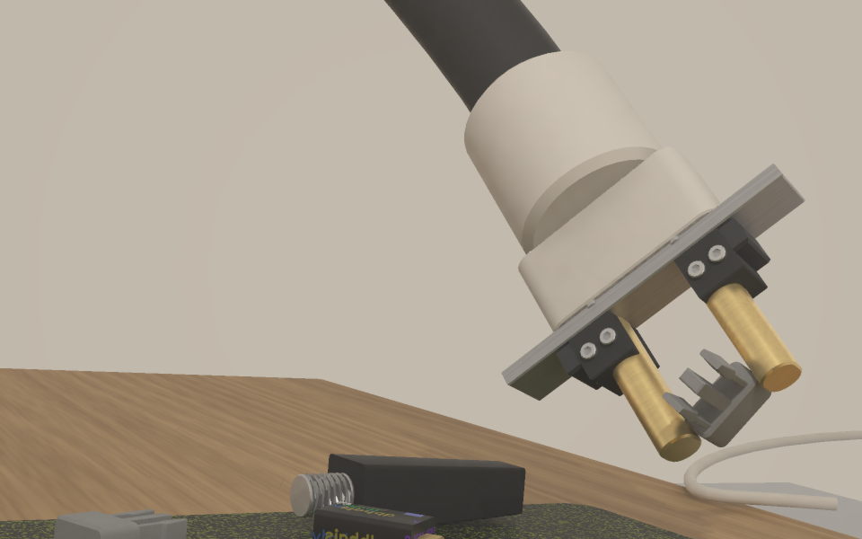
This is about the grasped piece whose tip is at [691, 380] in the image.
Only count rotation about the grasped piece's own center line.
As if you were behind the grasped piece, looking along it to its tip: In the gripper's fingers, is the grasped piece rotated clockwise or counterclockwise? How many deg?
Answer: clockwise, 14 degrees
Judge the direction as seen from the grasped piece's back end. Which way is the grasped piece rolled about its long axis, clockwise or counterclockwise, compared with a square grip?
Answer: clockwise
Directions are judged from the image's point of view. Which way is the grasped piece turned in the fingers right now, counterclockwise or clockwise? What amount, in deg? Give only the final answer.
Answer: counterclockwise, 14 degrees
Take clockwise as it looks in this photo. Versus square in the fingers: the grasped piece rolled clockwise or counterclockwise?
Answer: counterclockwise
